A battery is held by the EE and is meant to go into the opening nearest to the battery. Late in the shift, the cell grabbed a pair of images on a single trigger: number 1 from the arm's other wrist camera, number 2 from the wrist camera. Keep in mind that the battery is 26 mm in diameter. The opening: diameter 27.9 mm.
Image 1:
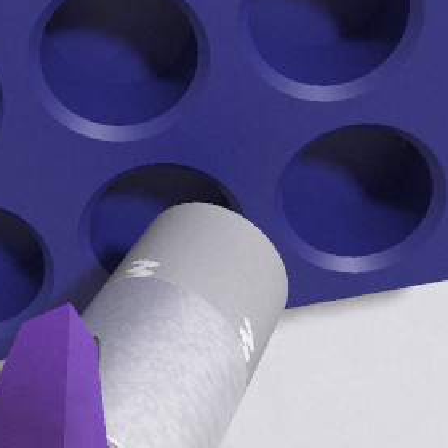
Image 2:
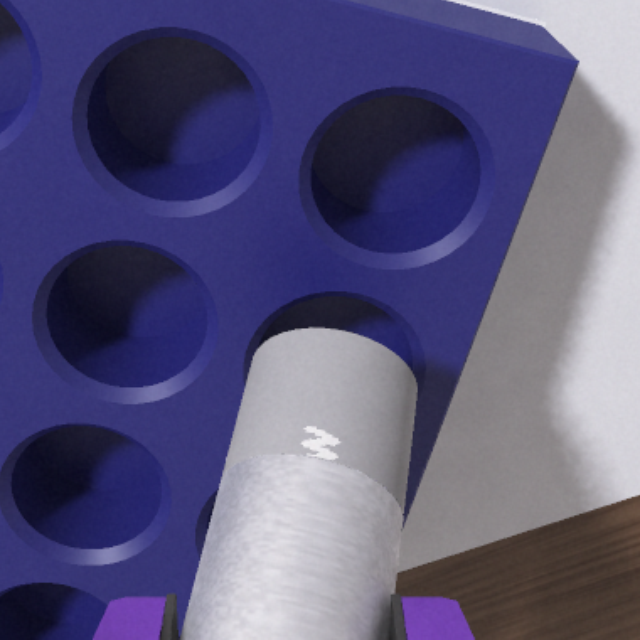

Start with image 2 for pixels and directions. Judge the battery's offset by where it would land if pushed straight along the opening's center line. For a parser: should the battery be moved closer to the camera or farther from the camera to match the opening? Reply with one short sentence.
It should be moved farther from the camera.

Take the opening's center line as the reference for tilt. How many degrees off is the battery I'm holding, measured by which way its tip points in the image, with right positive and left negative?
13°

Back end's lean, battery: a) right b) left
b

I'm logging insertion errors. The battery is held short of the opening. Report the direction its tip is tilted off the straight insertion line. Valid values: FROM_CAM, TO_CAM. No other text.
TO_CAM

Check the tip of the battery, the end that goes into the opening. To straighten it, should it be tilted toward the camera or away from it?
Away from it
